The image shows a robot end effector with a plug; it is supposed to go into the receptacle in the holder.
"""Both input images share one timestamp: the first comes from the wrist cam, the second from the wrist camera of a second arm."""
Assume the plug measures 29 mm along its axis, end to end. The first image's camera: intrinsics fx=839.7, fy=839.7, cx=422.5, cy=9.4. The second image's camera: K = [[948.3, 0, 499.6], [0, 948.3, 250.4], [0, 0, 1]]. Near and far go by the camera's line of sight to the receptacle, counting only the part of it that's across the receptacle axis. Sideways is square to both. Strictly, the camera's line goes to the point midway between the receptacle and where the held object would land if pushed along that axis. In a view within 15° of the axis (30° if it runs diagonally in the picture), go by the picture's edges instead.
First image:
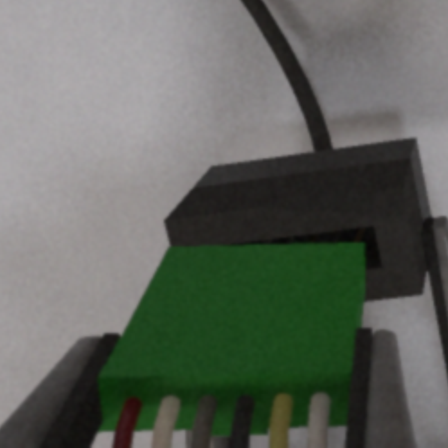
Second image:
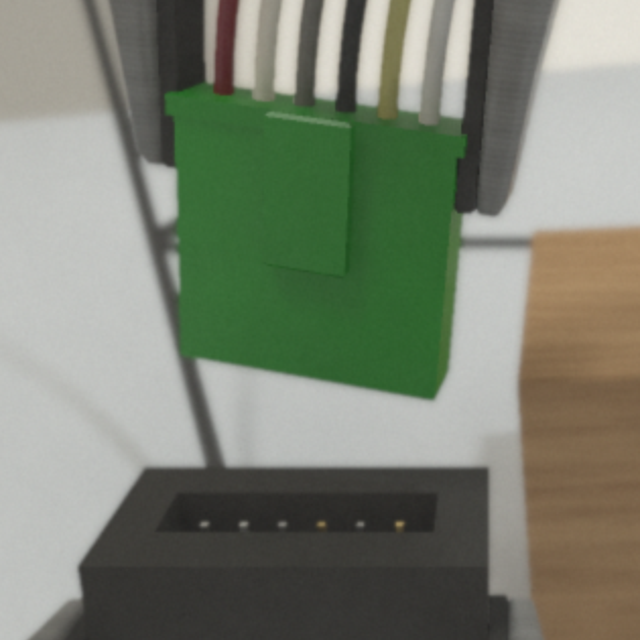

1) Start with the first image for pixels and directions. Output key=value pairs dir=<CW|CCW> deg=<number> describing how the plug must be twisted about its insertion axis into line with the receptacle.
dir=CCW deg=9.8
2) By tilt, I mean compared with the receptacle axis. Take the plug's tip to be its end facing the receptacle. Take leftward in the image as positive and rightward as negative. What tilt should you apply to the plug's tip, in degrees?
-6.7°
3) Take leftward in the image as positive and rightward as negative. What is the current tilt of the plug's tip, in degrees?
6.7°
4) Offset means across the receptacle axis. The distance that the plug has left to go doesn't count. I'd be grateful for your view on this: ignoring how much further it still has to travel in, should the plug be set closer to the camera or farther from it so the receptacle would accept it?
farther
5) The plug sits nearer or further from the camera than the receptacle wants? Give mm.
Nearer, 6 mm.
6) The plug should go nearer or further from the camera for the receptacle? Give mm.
Further, 6 mm.
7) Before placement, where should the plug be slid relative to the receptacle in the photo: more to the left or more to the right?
It should be slid more to the right.
